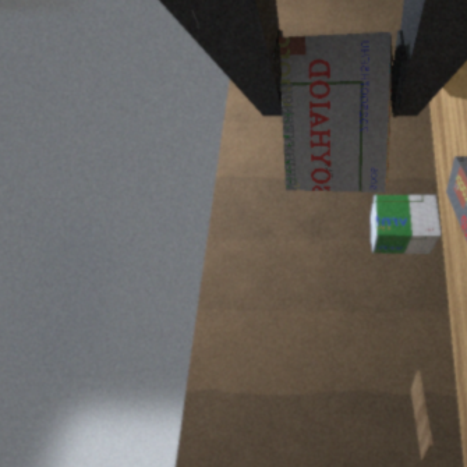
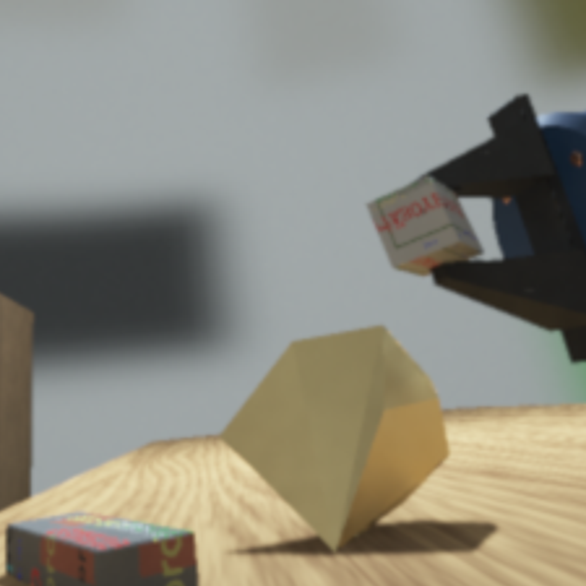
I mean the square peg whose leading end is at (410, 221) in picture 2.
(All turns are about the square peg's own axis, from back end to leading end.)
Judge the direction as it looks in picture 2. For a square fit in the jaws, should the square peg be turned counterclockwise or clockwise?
Clockwise
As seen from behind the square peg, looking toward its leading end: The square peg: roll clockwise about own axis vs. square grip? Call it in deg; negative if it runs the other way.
9
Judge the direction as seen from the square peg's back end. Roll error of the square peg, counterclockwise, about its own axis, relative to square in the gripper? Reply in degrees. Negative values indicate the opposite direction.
-9
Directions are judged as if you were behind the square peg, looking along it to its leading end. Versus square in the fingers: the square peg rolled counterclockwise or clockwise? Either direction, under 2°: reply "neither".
Clockwise
